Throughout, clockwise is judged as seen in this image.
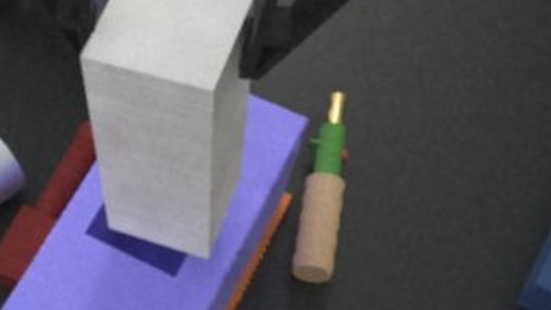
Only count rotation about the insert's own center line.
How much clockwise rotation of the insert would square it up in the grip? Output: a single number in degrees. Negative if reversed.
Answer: -17
